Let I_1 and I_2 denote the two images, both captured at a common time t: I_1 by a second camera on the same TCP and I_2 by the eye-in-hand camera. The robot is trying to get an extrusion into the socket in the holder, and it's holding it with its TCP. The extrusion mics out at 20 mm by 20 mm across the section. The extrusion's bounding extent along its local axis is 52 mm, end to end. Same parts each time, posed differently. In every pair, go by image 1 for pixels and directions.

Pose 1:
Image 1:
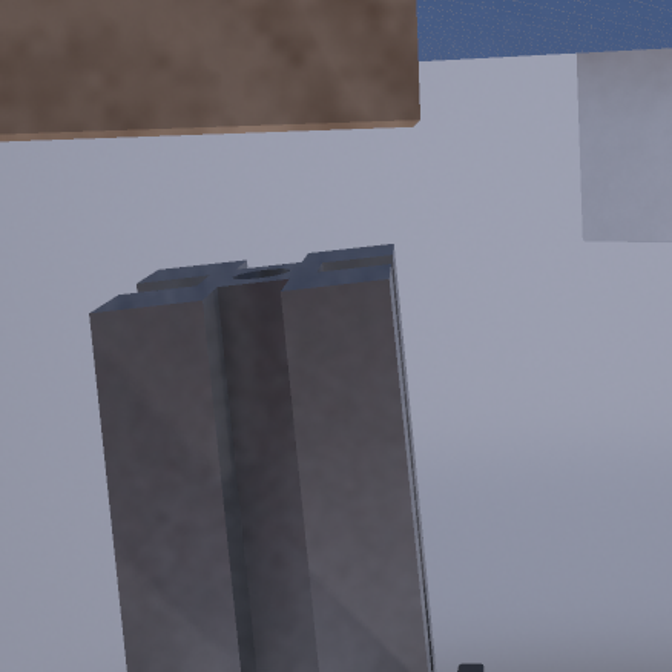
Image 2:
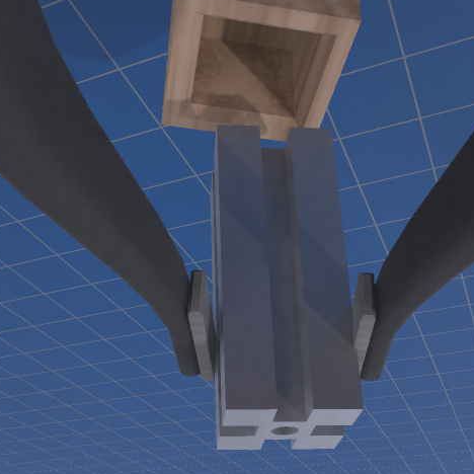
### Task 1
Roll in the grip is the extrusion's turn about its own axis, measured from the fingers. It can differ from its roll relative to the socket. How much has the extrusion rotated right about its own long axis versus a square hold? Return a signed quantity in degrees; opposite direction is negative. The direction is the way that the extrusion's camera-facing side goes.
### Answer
8

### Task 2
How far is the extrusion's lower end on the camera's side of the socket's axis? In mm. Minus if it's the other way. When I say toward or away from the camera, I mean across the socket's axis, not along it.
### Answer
-8.5

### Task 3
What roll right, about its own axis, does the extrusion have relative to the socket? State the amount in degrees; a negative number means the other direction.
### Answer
-4

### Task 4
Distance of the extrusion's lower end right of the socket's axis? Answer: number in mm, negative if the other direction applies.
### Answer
5.5

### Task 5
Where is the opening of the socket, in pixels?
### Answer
[177, 133]

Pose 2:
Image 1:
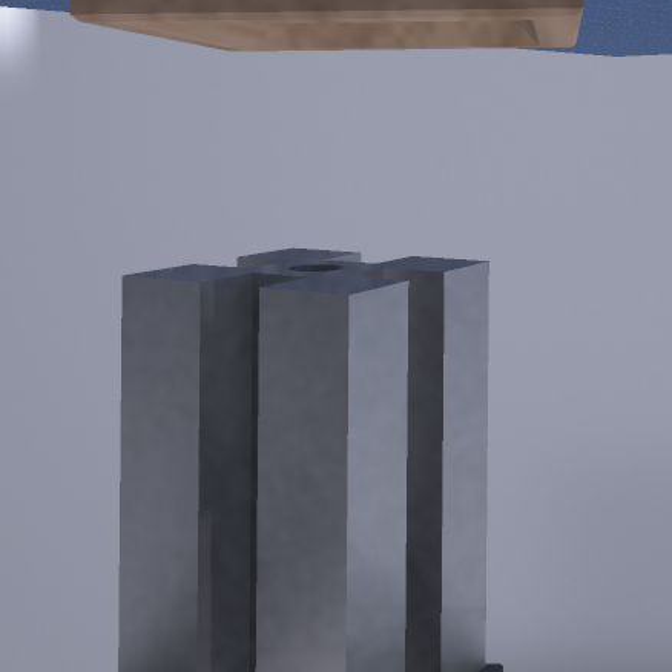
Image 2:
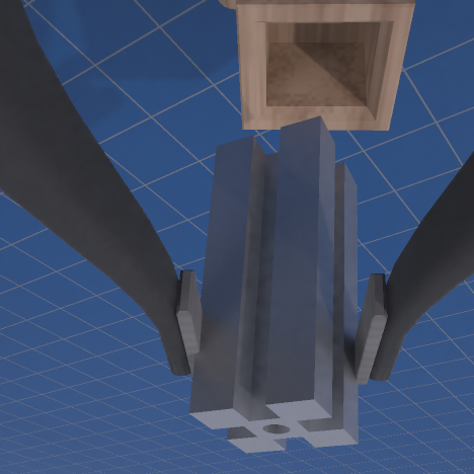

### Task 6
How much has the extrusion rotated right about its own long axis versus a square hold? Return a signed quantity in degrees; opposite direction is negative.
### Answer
-24

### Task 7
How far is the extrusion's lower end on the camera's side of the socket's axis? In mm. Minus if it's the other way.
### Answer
-6.1

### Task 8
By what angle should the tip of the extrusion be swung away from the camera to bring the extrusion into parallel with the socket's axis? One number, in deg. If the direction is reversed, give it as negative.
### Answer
0

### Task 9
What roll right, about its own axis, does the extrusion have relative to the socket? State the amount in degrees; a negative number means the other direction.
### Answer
-24

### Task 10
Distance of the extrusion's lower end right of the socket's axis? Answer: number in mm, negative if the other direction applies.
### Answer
-4.3

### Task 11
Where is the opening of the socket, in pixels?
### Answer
[371, 36]

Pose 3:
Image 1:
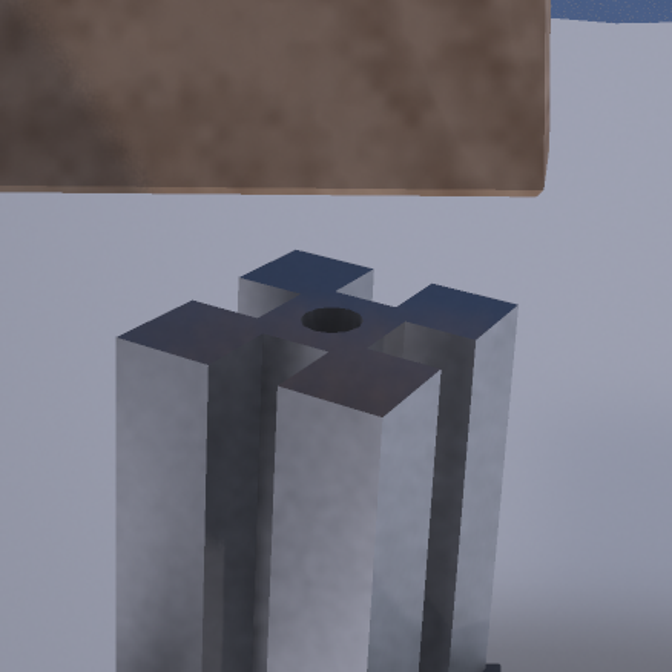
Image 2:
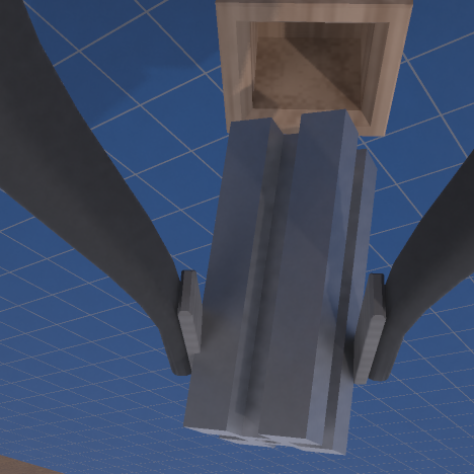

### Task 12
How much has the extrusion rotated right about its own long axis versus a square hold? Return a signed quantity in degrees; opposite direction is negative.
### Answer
-22

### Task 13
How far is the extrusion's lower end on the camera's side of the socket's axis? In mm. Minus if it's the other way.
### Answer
-4.3

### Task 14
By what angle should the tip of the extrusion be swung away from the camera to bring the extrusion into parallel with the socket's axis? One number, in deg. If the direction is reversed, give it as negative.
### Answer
11

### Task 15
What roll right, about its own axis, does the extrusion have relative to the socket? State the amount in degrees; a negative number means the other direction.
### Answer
-21

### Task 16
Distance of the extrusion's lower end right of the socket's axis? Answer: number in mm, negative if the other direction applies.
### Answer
1.1

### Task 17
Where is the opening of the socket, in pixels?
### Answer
[315, 168]

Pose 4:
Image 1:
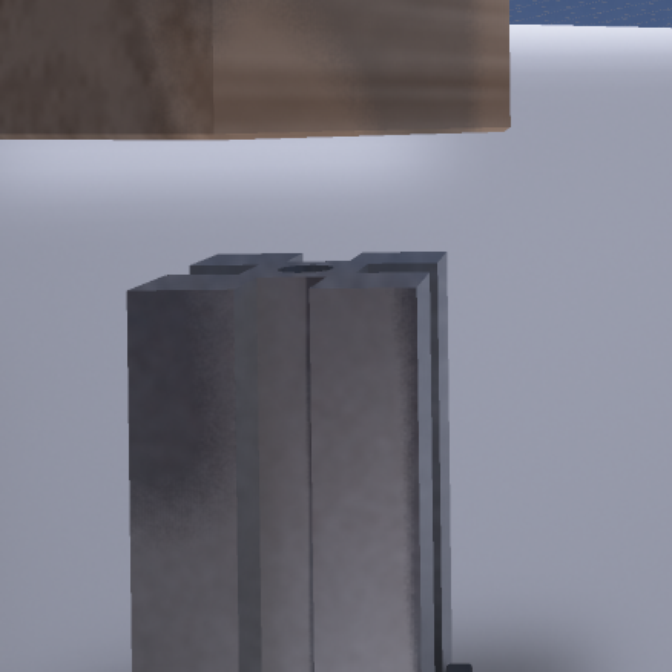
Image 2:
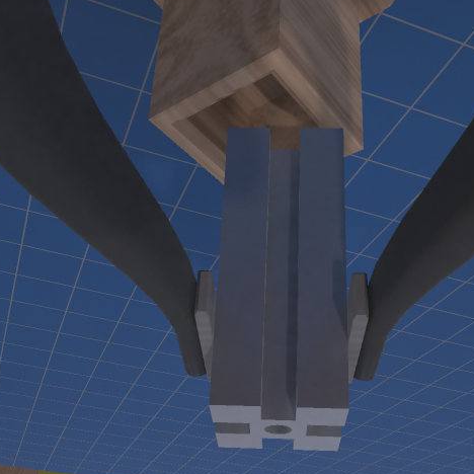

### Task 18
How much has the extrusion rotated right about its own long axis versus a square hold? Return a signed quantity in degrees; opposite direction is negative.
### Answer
0

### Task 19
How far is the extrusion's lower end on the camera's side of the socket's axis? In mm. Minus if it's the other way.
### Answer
5.0

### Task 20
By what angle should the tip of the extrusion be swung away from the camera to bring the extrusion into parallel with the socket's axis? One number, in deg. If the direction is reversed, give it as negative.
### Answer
0

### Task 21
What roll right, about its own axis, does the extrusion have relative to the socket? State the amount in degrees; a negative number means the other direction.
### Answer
34

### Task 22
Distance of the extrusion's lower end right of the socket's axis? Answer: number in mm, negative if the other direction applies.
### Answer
4.3

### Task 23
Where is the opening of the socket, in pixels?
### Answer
[248, 135]

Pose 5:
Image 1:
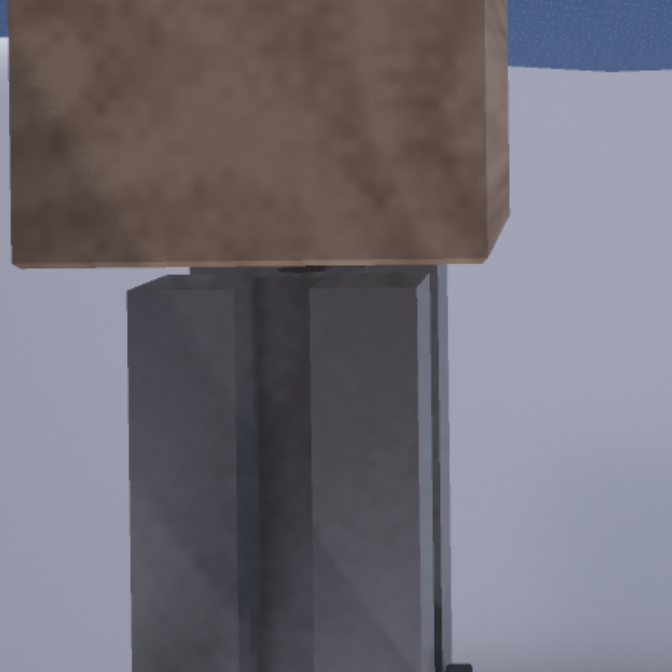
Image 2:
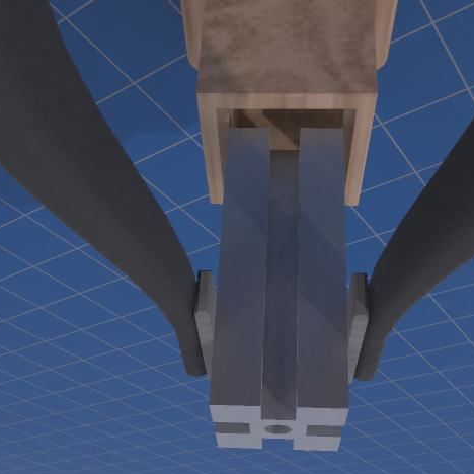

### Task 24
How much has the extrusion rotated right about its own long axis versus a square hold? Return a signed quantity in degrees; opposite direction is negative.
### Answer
0

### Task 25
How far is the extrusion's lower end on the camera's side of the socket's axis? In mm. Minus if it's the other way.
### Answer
0.0

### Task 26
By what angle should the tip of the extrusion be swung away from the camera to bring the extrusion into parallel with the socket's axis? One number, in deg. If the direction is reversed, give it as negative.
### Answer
0

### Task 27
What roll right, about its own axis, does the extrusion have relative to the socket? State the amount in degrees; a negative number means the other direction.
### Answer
0

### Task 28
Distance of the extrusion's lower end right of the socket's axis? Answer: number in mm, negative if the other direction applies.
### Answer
0.0

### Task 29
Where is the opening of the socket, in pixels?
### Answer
[305, 240]
